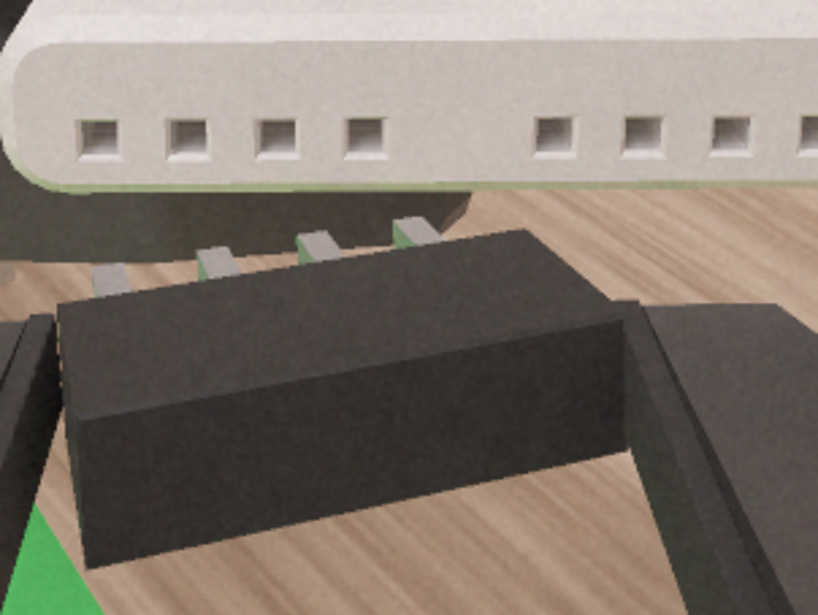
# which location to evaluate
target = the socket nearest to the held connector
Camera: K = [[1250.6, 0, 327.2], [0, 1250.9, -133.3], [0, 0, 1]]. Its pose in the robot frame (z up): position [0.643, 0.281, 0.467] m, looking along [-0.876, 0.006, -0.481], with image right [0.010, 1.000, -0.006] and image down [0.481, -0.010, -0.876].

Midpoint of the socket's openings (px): (232, 139)
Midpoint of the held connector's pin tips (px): (262, 255)
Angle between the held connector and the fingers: 18°
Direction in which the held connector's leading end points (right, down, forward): [-0.28, -0.08, 0.96]
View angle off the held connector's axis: 26°
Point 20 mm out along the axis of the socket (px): (215, 260)
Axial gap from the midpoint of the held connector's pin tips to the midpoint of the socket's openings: 16 mm
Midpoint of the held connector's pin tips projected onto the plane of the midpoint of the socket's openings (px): (270, 162)
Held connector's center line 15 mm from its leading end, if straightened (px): (253, 376)

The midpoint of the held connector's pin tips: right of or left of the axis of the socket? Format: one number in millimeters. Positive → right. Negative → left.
4

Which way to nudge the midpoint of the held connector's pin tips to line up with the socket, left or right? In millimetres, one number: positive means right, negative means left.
-4

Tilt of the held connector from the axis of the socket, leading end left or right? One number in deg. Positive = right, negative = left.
-15

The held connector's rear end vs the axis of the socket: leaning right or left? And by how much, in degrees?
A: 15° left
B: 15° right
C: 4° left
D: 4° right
B

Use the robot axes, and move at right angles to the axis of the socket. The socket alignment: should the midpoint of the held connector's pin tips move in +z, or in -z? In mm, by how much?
+z, 2 mm

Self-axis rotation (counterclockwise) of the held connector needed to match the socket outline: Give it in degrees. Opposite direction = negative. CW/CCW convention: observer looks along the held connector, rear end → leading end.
-1

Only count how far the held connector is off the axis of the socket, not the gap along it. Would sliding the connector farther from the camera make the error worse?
Yes

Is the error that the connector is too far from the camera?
Yes

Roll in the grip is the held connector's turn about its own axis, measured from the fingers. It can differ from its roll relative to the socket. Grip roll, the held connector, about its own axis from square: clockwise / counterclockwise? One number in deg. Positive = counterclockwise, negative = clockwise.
1

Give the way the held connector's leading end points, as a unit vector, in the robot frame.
[-0.88, -0.27, -0.39]

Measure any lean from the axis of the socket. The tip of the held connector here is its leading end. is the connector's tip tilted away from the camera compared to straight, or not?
yes

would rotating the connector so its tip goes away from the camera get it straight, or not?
no

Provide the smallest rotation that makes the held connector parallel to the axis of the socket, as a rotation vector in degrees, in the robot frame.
[4, 8, -15]
